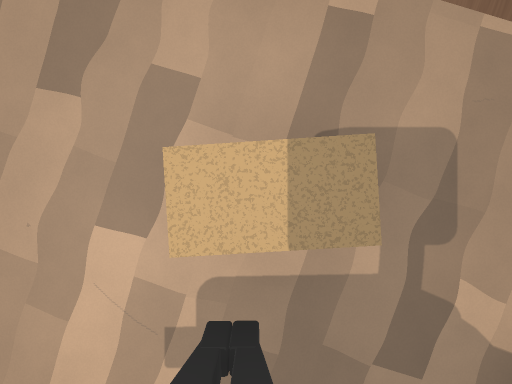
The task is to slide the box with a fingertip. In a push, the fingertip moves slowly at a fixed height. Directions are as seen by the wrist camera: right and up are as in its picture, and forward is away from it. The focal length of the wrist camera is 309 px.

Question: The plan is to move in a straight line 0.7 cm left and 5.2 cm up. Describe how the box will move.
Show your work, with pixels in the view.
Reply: The push goes from (233, 333) to (216, 201).
In the view, it goes mostly up.
The center of mass is at (269, 194).
The push's line passes left of the center of mass.
Pushing up, left of the center of mass, turns it clockwise.
Answer: It slides, and turns clockwise by about 30° (seen from above).

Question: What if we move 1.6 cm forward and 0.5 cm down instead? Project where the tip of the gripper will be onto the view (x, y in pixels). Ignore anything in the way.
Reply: (235, 328)

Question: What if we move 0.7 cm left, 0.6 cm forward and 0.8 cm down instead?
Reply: (216, 345)
